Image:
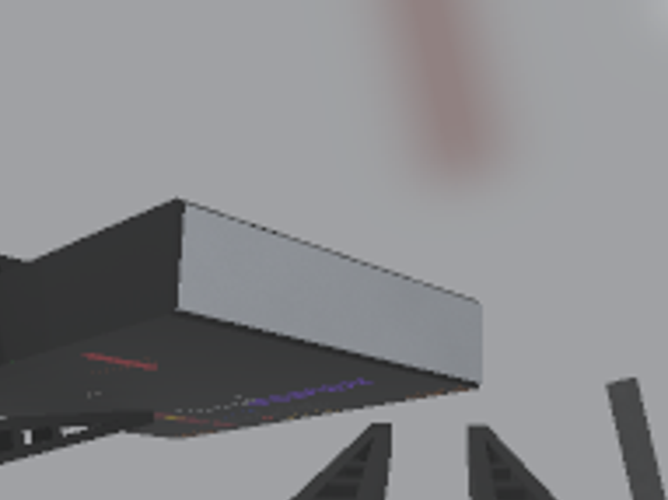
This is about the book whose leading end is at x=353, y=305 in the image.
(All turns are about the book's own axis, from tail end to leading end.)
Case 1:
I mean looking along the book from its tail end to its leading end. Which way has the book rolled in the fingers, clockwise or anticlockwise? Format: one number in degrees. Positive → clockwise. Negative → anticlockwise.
-11
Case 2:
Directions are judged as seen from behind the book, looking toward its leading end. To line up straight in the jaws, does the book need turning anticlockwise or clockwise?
clockwise
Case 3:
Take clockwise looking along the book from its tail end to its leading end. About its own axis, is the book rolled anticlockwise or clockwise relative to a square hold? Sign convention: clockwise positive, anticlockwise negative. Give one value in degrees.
-11
